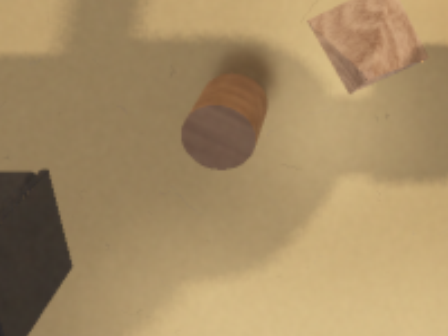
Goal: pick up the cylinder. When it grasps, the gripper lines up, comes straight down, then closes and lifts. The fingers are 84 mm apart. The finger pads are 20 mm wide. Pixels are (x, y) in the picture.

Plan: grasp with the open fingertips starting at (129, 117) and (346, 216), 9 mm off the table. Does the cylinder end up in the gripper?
No
